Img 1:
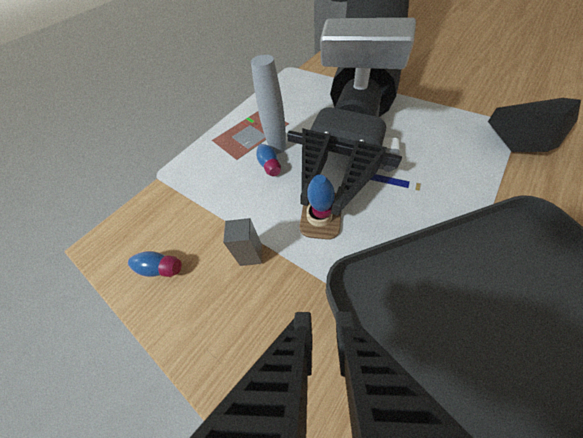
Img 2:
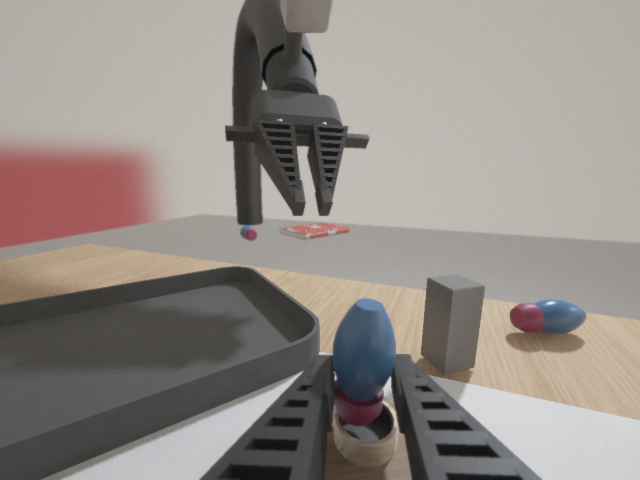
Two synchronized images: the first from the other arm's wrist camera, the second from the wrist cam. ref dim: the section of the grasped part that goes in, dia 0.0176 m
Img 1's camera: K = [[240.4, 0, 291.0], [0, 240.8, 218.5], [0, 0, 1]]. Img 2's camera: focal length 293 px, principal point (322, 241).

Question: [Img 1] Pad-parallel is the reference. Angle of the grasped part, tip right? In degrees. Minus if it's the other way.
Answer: 9
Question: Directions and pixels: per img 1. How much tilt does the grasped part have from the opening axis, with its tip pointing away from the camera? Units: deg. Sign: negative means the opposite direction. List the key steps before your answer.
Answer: If it were straight, the grasped part would be seen about 34° from end-on
It's seen about 35° from end-on
Its tail end leans 35 - 34 = 1° away from the camera, so its tip points toward the camera
Final answer: -1
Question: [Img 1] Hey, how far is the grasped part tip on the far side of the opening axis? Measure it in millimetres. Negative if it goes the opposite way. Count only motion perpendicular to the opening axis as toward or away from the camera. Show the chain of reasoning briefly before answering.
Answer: Img 1: tip at (322, 212), opening at (319, 210)
Img 2: tip at (356, 411), opening at (365, 416)
Let g be the gap along the axis, d the offset away from img 1's camera, and s the offset to the right in img 1
s ≈ 3.1 mm
In img 1 it looks -1.5 mm out along the axis: 0.57 g + 0.82 d - 0.01 s = -1.5
In img 2 it looks 1.2 mm out along the axis: 0.72 g - 0.65 d - 0.24 s = 1.2
Solving: g = 0.7 mm, d = -2.3 mm
Final answer: -2.3
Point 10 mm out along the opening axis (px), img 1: (319, 204)
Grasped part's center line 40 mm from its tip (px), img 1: (319, 181)
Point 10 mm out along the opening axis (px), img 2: (366, 393)
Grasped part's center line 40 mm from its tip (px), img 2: (368, 312)
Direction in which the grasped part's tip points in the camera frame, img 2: [-0.08, 0.97, 0.23]
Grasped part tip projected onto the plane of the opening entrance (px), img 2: (356, 413)
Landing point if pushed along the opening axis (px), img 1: (322, 212)
